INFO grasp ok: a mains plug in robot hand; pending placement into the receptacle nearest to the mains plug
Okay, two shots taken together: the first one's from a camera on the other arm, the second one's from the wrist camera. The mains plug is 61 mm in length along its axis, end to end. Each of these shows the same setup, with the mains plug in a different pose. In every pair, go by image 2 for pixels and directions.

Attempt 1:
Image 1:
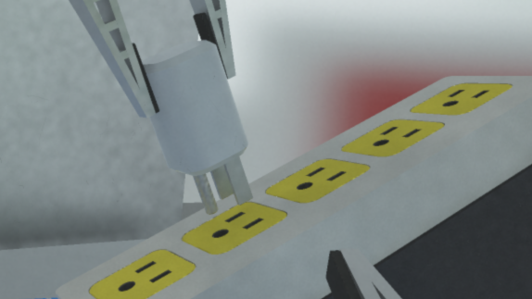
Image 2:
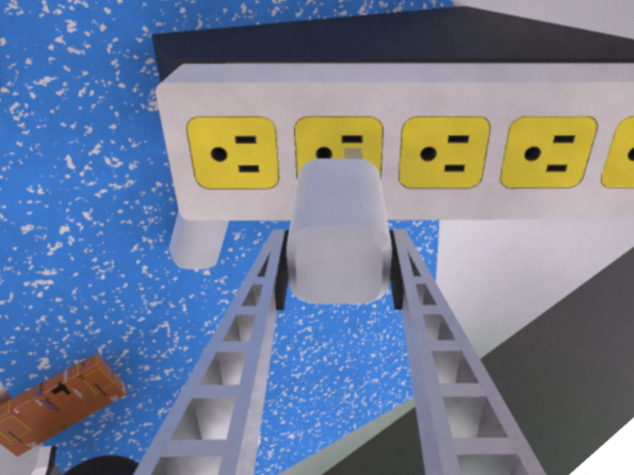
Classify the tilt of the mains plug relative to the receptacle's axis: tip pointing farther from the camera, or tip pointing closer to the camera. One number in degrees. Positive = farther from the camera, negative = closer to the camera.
0

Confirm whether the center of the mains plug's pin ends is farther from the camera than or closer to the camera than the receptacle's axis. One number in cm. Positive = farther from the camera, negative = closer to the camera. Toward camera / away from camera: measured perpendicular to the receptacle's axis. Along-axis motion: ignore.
0.00

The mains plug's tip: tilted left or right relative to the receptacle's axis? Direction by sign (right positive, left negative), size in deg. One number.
0

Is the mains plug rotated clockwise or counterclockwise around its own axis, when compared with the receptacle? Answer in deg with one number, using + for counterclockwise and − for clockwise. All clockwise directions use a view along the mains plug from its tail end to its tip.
0

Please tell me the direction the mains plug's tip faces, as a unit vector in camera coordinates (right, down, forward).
[-0.01, -0.47, 0.88]

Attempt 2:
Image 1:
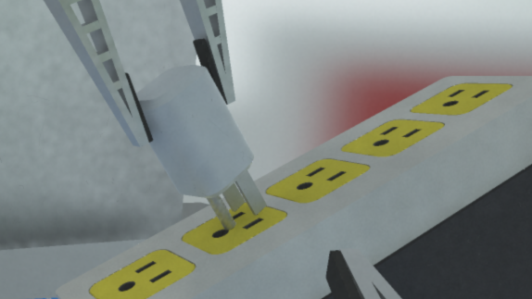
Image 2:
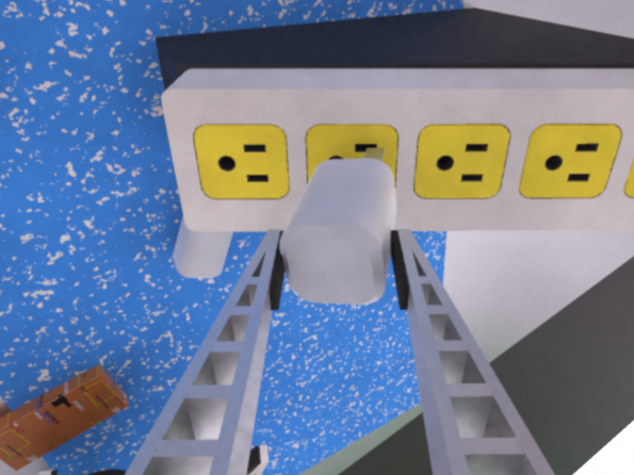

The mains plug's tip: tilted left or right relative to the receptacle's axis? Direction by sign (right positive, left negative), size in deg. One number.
11

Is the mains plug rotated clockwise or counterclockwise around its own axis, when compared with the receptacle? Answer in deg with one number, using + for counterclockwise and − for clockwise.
7

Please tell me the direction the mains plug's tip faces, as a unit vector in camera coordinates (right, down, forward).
[0.18, -0.47, 0.87]

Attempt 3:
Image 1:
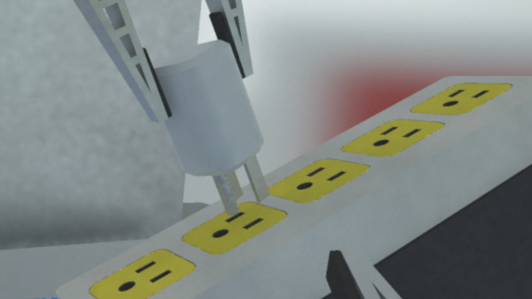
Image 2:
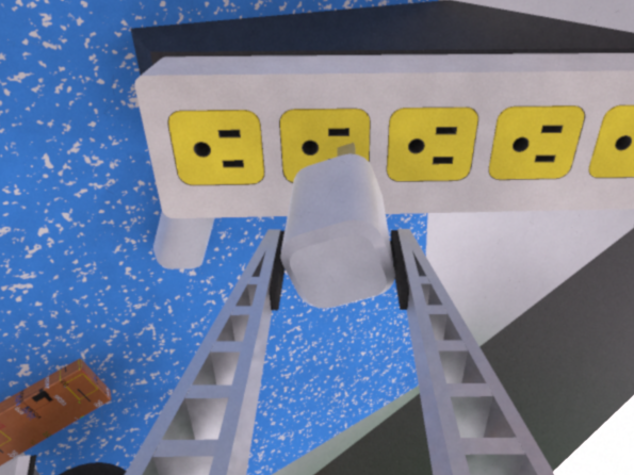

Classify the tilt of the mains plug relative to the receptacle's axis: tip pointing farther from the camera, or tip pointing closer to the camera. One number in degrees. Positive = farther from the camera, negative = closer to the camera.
0

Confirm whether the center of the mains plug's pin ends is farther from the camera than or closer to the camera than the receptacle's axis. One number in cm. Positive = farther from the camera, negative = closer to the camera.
0.39

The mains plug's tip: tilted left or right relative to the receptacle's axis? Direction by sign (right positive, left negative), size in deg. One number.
2

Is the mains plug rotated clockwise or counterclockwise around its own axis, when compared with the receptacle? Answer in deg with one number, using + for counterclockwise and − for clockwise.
19

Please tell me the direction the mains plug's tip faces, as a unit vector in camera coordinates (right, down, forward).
[-0.01, -0.47, 0.88]
